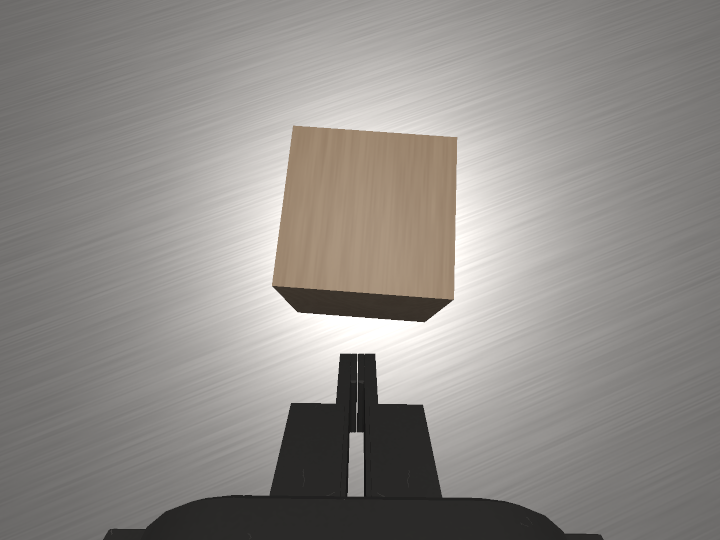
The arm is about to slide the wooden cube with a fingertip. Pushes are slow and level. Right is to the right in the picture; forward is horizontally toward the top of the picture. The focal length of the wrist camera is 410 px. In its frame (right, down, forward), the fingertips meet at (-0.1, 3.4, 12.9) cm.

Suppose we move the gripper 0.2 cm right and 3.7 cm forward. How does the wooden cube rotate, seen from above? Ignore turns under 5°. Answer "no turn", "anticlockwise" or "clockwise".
no turn

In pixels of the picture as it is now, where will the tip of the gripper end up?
(364, 263)

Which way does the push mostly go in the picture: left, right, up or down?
up

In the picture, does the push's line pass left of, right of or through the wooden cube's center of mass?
Through it

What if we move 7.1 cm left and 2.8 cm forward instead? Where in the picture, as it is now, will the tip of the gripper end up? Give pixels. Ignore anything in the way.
(141, 289)

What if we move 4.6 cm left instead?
(210, 377)

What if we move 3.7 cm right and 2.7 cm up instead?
(506, 378)

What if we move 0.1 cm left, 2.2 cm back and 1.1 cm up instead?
(352, 459)
